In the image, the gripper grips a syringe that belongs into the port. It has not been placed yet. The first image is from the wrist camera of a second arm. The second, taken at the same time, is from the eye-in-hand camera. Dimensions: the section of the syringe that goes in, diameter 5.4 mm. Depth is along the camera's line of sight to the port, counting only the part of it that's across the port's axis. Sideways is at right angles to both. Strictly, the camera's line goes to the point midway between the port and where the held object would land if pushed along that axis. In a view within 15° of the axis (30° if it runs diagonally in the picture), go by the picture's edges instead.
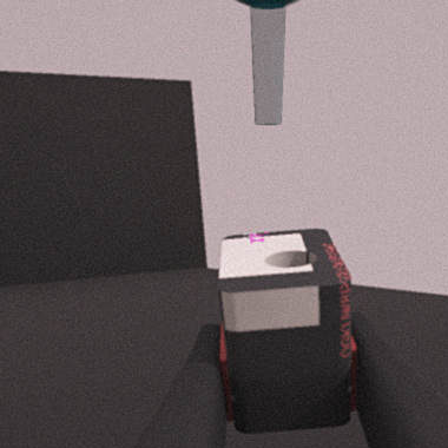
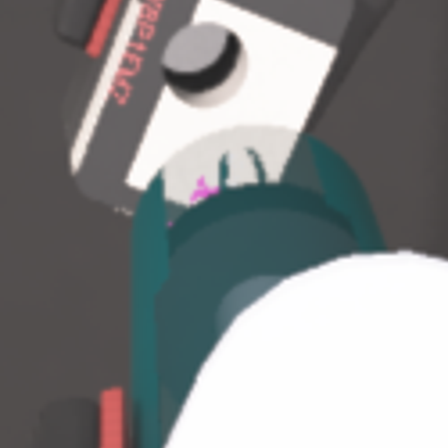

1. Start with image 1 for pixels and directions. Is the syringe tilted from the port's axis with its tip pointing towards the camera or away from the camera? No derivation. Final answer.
towards
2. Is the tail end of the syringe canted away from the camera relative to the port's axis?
yes
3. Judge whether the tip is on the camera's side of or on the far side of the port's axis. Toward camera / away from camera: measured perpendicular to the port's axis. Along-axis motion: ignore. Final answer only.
far side
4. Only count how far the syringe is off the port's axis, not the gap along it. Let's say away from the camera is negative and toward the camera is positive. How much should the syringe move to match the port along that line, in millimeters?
+3.9 mm
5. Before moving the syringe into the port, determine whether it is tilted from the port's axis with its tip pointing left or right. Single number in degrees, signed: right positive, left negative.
-4
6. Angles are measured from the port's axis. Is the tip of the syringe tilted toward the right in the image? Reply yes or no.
no
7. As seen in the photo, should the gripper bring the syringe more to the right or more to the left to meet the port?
It should bring it more to the right.
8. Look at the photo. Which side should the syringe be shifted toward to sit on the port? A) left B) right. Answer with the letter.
B
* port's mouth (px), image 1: (290, 258)
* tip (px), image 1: (268, 124)
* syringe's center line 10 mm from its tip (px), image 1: (268, 54)
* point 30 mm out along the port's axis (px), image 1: (281, 64)
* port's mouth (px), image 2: (205, 65)
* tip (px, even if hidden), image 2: (240, 168)
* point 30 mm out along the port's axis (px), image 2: (249, 146)
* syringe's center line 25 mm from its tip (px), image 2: (258, 269)
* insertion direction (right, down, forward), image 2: [-0.14, -0.47, 0.87]
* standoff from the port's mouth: 21.5 mm
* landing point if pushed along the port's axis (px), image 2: (210, 109)
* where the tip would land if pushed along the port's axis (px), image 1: (276, 252)
